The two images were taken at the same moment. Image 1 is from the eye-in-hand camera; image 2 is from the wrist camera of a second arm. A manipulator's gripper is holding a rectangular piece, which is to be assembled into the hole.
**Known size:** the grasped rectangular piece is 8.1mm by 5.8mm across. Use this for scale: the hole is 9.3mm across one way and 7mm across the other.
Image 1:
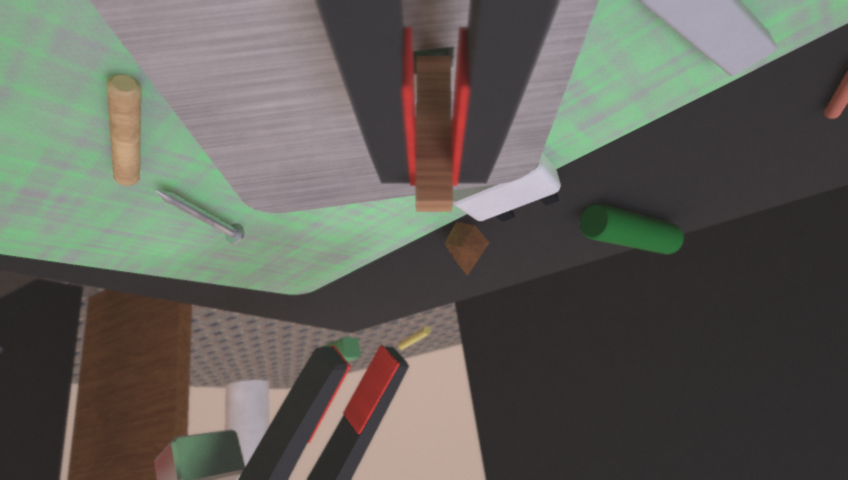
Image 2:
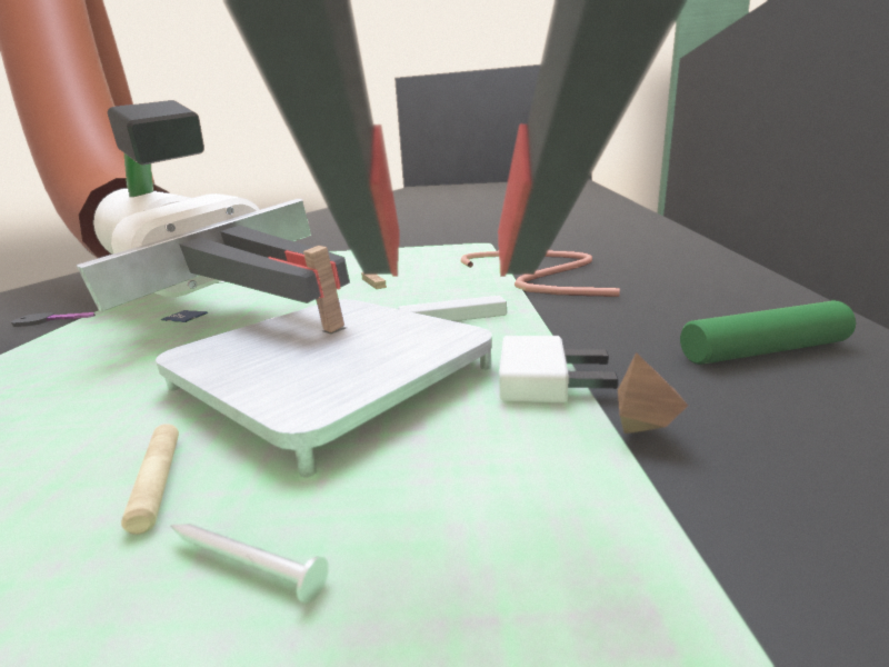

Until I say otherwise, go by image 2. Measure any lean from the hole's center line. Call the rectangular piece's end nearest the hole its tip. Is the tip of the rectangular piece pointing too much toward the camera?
No
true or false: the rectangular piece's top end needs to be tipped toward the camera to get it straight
false
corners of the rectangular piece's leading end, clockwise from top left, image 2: (323, 329), (337, 322), (345, 325), (331, 332)
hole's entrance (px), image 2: (334, 329)
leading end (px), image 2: (334, 327)
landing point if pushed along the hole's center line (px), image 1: (433, 60)
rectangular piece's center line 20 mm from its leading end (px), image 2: (324, 288)
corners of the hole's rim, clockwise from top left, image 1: (414, 52), (452, 47), (451, 68), (415, 72)
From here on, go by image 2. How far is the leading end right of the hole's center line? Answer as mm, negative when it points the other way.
-0.1
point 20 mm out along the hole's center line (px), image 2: (328, 287)
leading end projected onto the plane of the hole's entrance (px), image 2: (334, 329)
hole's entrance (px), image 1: (433, 60)
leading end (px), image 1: (433, 63)
